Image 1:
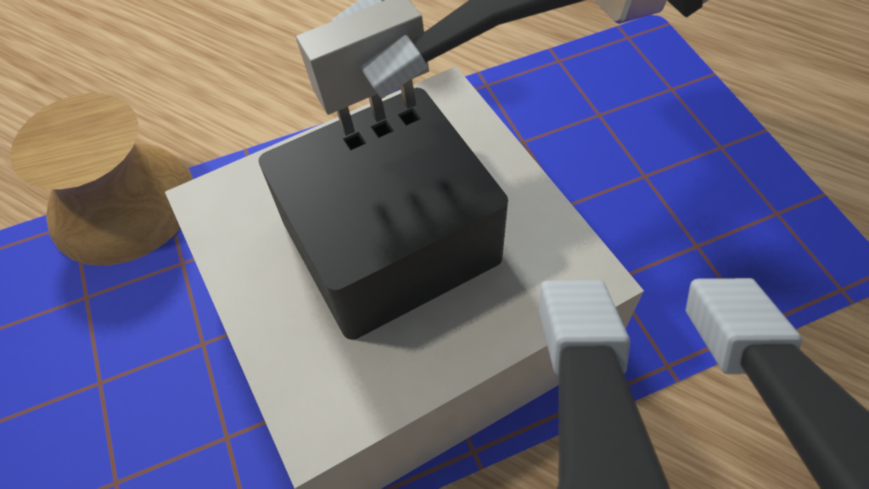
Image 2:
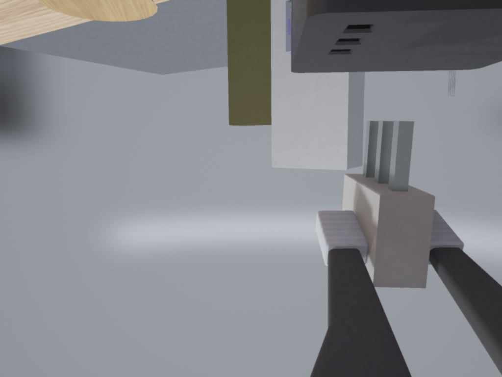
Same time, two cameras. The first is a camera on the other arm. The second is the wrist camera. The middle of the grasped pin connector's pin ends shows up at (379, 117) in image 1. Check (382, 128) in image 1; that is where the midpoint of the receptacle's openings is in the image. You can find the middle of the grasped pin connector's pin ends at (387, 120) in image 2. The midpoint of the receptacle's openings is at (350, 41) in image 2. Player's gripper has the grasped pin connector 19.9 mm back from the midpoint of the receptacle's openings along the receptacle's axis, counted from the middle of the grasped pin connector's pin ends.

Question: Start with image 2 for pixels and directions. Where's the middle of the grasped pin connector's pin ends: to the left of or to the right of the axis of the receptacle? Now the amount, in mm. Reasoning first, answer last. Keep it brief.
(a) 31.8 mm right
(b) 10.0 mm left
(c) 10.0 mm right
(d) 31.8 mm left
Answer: Leading end at (387, 120), receptacle at (350, 41)
Gap along the axis ≈ 19.9 mm
Pushed straight in, it lands at (389, 45)
Its miss has a component of 40.1 px right
Scale that way ≈ 4.0 px/mm
Offset = 40.1 / 4.0 = 10.0 mm
=> c

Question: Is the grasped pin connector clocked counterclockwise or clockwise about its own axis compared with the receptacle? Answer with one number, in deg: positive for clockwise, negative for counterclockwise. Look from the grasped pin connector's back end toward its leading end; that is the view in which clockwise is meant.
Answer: 3

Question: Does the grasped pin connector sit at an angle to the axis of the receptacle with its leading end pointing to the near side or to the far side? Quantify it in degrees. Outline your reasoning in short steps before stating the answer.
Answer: If it were straight, the grasped pin connector would be seen about 88° from end-on
It's seen about 90° from end-on
Its back end leans 90 - 88 = 2° to the far side, so its leading end points to the near side
=> 2° to the near side

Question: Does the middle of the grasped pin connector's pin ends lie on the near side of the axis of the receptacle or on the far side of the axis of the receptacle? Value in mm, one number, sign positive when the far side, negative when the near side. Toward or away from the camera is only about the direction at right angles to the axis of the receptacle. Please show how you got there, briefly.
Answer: Image 2: leading end at (387, 120), receptacle at (350, 41)
Image 1: leading end at (379, 117), receptacle at (382, 128)
Let g be the gap along the axis, d the offset away from image 2's camera, and s the offset to the right in image 2
s ≈ 10.0 mm
In image 2 it looks 20.9 mm out along the axis: 0.98 g + 0.22 d - 0.01 s = 20.9
In image 1 it looks -0.4 mm across the axis (right is positive): -0.83 d + 0.56 s = -0.4
Solving: g = 19.8 mm, d = 7.2 mm
=> 7.2

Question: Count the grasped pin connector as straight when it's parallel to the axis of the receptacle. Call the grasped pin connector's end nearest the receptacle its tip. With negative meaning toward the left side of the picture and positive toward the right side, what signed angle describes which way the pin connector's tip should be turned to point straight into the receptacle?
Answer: -3°

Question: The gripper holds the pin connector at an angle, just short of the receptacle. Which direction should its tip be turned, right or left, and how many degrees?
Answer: Left, 3 degrees
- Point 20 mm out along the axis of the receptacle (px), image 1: (376, 91)
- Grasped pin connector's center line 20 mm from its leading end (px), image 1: (369, 75)
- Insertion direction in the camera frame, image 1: [0.03, 0.53, 0.85]
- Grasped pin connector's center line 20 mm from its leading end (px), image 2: (381, 193)
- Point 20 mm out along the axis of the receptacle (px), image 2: (348, 121)
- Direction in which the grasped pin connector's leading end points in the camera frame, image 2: [0.02, -0.99, -0.17]
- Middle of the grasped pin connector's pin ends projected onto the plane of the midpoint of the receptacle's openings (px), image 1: (384, 153)
